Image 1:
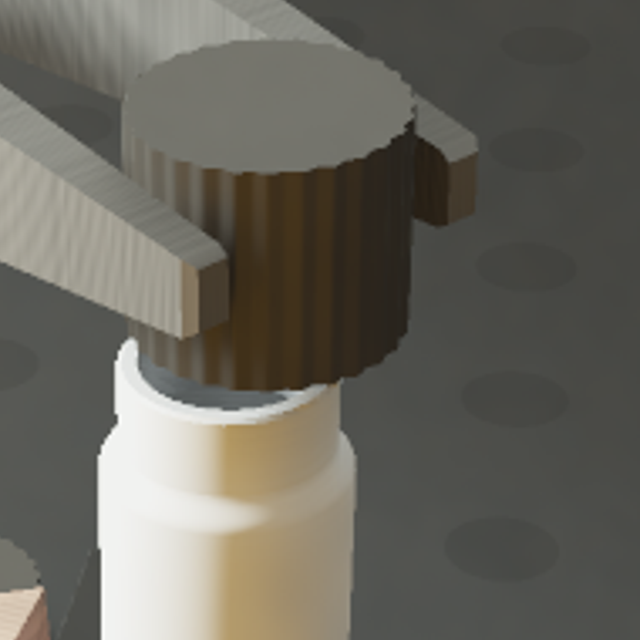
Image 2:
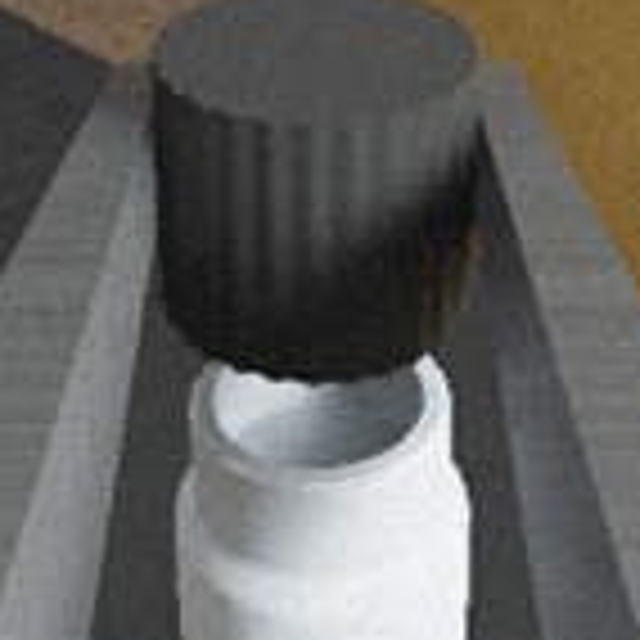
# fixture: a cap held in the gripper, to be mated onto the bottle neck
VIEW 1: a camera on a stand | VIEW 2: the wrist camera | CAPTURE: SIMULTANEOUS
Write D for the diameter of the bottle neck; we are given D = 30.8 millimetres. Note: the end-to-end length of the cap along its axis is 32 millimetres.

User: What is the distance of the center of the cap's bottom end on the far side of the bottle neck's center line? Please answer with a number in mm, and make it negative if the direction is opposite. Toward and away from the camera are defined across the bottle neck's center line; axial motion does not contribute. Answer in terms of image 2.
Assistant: 7.4

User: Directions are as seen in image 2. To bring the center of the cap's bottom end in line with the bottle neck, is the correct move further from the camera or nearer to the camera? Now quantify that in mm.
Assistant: Nearer, 7.4 mm
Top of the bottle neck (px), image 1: (228, 361)
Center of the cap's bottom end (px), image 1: (266, 317)
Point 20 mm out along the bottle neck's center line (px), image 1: (230, 232)
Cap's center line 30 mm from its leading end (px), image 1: (267, 116)
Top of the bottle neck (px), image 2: (319, 393)
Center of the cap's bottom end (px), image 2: (315, 284)
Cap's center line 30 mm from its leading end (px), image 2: (315, 60)
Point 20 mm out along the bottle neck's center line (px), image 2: (317, 248)
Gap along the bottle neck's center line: 10.2 mm
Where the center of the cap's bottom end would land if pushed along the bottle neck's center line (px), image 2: (317, 354)
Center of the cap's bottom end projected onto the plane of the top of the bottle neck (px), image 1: (265, 382)
